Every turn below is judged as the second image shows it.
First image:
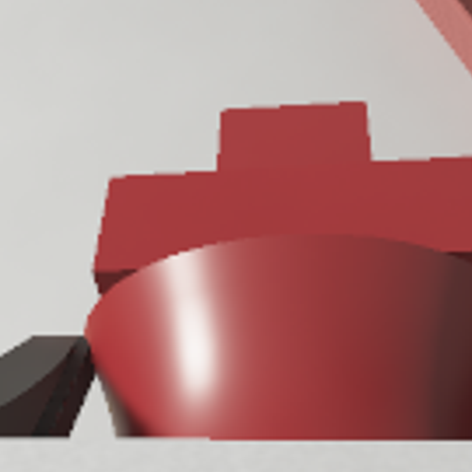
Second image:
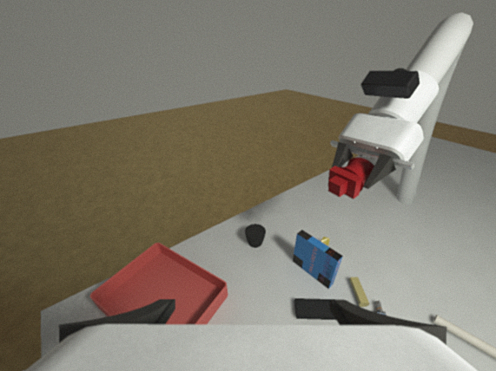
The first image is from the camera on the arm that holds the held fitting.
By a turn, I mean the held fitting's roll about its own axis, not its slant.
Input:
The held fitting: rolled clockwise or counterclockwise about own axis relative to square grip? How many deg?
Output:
4° clockwise
